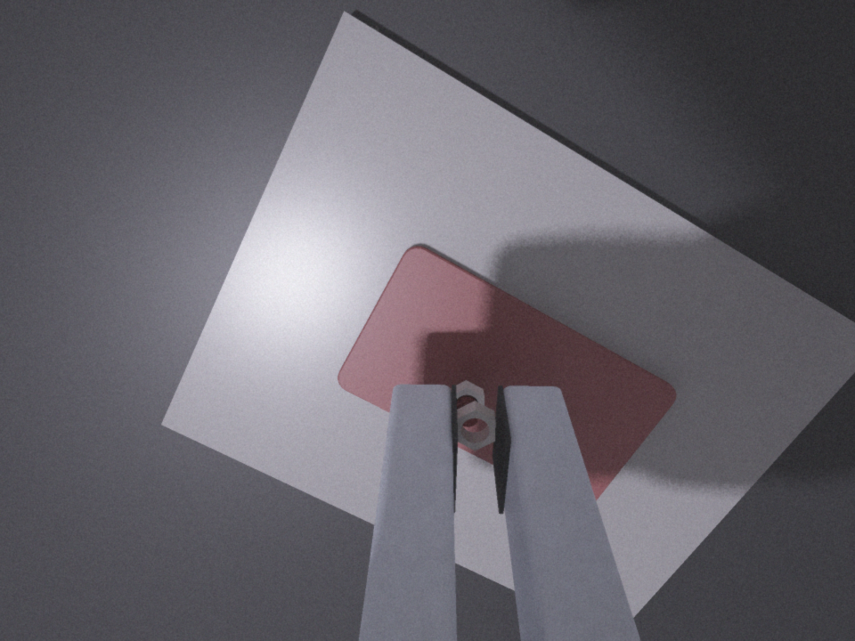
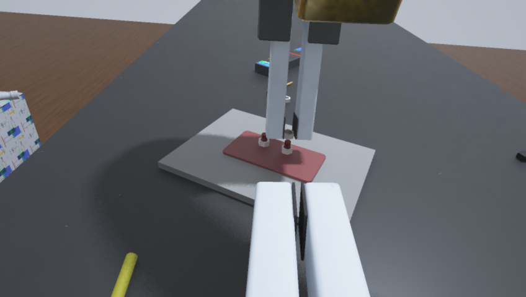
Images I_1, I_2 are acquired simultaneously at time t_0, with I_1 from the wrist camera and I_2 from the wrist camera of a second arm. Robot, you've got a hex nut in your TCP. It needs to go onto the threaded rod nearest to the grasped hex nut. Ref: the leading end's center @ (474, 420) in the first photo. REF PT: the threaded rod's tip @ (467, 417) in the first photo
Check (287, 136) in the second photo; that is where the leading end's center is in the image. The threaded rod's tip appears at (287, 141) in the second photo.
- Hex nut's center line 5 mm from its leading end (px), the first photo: (475, 430)
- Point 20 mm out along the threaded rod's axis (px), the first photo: (472, 461)
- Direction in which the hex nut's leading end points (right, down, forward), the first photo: [0.06, -0.32, 0.95]
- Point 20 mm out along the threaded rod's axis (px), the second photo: (290, 121)
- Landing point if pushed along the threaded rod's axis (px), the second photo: (286, 142)
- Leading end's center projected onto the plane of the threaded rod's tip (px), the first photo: (473, 408)
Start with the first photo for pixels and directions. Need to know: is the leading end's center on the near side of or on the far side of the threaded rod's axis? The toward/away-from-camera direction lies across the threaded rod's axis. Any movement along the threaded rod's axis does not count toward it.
Near side
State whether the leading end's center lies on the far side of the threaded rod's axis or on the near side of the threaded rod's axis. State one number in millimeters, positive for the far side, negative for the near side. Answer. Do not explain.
-2.5
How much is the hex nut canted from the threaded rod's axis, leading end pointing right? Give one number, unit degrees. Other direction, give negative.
2
